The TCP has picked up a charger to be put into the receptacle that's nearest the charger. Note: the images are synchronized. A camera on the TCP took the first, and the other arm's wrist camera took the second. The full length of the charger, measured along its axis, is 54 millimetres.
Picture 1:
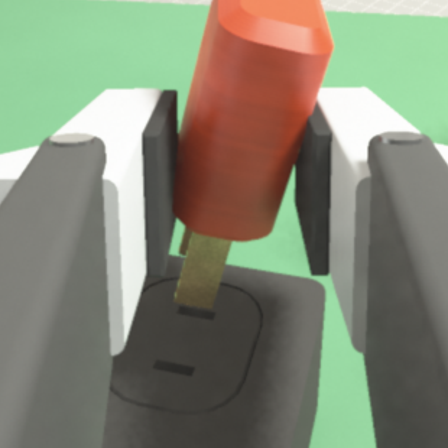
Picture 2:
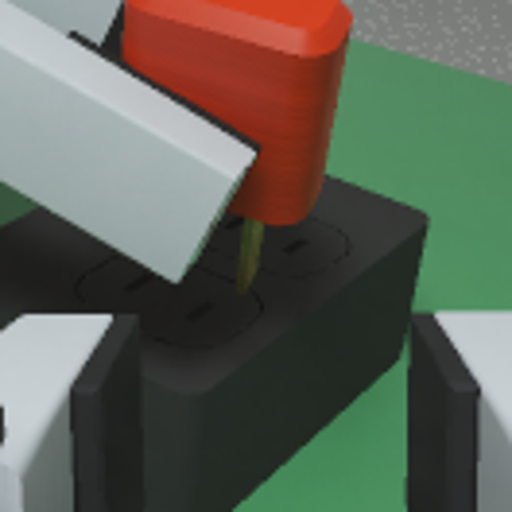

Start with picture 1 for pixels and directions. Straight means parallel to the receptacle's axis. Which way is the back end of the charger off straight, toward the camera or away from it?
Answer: Away from the camera, by 2.9°.
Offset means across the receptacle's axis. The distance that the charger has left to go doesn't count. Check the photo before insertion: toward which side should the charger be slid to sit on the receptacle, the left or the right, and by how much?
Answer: The left, 2.0 mm
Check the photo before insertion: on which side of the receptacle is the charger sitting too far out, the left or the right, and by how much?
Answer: The right, 2.0 mm
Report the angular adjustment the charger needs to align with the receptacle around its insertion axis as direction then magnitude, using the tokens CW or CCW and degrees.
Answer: CW 14.5
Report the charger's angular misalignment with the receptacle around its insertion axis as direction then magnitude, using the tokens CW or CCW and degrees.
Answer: CCW 14.5
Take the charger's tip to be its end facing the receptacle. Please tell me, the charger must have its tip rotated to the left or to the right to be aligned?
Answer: To the right.
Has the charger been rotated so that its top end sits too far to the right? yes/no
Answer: yes
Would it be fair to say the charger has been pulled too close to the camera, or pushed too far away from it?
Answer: pushed
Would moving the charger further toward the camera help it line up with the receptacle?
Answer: Yes
